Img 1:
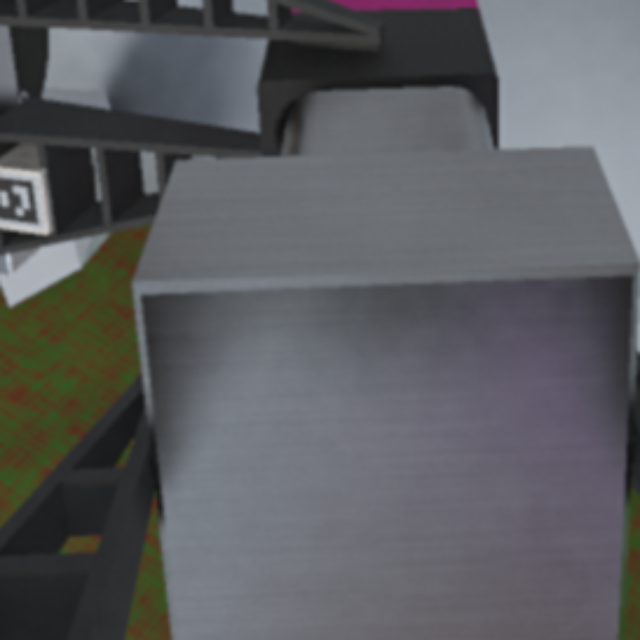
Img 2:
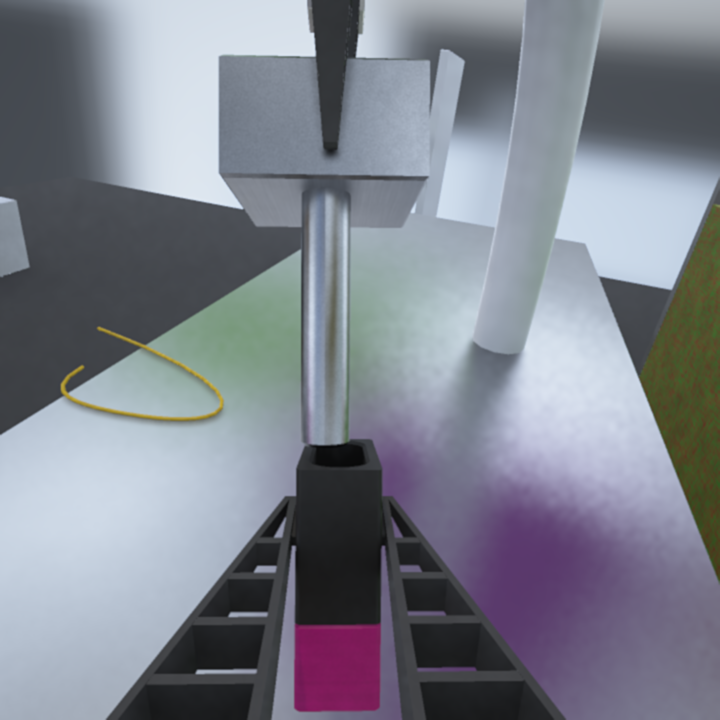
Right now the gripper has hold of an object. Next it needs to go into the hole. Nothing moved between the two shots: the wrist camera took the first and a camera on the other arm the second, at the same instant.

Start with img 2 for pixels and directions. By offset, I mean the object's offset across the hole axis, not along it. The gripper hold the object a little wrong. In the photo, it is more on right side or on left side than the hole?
Left side
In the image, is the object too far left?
Yes
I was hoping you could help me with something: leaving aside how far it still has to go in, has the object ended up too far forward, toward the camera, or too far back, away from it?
back
